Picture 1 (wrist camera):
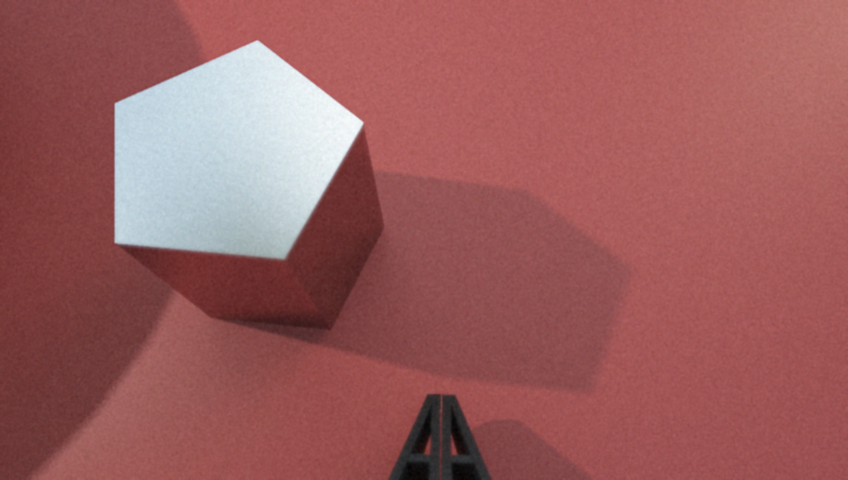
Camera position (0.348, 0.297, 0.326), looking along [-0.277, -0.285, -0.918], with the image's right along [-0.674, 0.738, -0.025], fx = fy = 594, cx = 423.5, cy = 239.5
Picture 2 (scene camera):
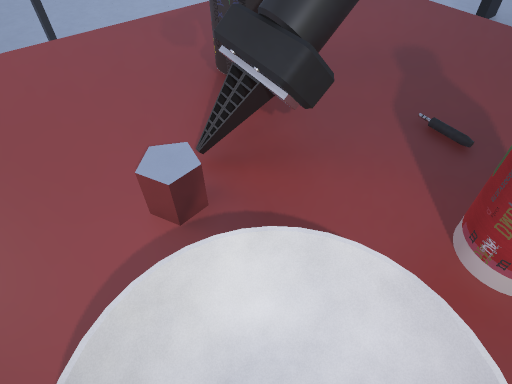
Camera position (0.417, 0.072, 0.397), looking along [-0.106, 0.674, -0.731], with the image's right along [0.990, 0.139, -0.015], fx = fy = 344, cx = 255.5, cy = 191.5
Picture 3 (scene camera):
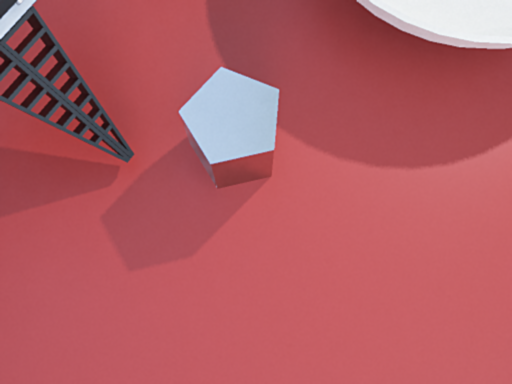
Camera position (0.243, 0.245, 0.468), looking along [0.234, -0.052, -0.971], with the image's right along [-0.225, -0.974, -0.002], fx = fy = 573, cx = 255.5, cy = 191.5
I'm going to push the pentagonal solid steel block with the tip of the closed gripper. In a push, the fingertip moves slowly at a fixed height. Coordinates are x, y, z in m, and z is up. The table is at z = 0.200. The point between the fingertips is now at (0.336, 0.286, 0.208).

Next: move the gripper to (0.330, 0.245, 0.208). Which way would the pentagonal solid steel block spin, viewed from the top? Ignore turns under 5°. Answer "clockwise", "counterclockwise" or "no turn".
no turn

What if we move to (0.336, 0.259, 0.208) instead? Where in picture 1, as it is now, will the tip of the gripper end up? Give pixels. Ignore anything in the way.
(342, 315)
